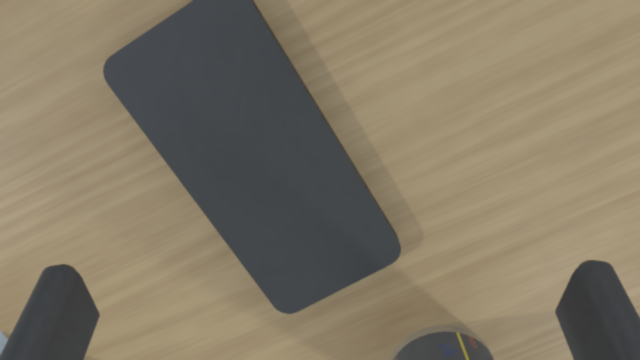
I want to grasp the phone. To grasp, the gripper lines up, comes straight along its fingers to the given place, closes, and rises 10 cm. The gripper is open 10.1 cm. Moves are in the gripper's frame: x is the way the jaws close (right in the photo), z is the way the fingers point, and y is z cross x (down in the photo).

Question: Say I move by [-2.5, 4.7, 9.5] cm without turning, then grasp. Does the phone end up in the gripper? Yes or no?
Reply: No

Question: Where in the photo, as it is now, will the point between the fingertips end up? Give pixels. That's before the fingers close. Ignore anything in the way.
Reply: [263, 170]

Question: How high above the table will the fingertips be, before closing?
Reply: 1.1 cm

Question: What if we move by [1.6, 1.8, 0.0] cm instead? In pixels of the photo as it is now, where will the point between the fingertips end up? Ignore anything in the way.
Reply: [395, 332]

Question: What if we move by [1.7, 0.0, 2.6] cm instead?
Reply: [393, 202]
